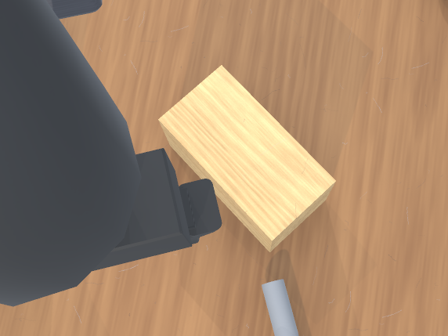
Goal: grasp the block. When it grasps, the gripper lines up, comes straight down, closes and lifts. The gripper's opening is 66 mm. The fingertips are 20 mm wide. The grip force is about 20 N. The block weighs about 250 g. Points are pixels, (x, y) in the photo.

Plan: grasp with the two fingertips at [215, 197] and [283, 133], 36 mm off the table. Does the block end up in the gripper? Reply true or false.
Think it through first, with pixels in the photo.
Way in: clear.
The fingers overlap it by 29 mm from their tips.
Width at the pads: 56 mm
Once gripped, the pads press on it head-on.
Weight: about 250 g
Center of mass: [246, 162], 4 mm horizontally from the middle of where it's gripped
The pads can hold that.
Answer: true
